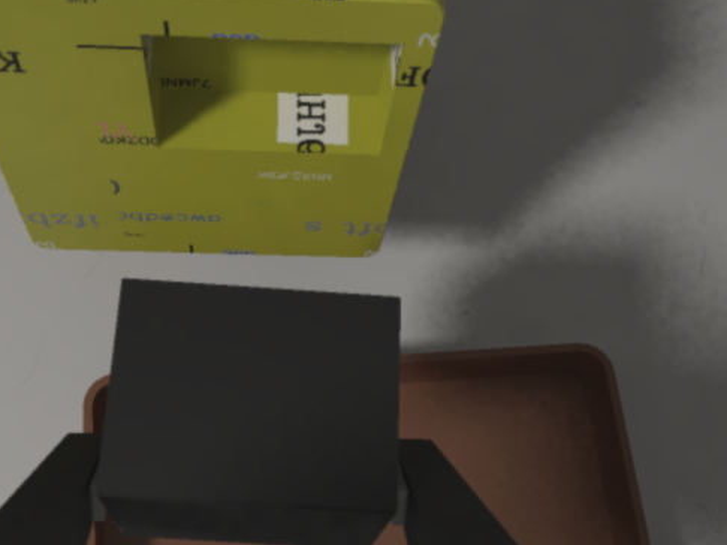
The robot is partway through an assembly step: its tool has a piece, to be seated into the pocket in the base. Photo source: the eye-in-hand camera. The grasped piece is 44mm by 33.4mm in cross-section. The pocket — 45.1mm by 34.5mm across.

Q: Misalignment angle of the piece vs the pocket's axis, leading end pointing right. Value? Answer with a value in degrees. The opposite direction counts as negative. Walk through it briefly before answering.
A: Leading end at (260, 326)
30 mm back along its center line: (248, 496)
If it were straight, that would be at (257, 496)
The difference has a component of 8.5 px left
At about 6.13 px/mm, that's 8.5 / 6.13 = 1.4 mm
Its tail end leans asin(1.4 / 30) = 3° that way, so its leading end points right
So: 3

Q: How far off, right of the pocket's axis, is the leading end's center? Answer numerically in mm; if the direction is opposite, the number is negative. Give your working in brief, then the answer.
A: Leading end at (260, 326), pocket at (271, 100)
Gap along the axis ≈ 44.5 mm
Pushed straight in, it lands at (264, 107)
Its miss has a component of 6.3 px left
Scale that way ≈ 5.33 px/mm
Offset = 6.3 / 5.33 = 1.2 mm
So: -1.2

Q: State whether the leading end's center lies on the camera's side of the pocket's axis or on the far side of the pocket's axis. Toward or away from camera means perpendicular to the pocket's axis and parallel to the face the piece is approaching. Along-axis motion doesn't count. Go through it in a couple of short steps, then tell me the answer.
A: Leading end at (260, 326), pocket at (271, 100)
Gap along the axis ≈ 44.5 mm
Pushed straight in, it lands at (264, 107)
Its miss has a component of 7.6 px away from the camera
Scale that way ≈ 3.18 px/mm
Offset = 7.6 / 3.18 = 2.4 mm
So: far side

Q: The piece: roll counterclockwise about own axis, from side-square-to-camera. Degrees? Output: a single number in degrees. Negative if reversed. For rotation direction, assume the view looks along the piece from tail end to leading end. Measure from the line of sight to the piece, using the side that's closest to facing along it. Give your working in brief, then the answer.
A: Across its leading end, its midline runs from (135, 318) to (384, 334)
Square to the camera, that would run from (135, 317) to (384, 335)
So it's rolled about 1° counterclockwise
So: 1
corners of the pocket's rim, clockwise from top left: (140, 34), (405, 44), (379, 154), (157, 147)
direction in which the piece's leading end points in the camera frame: [0.05, -0.94, 0.33]
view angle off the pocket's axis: 55°
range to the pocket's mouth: 18.9 cm
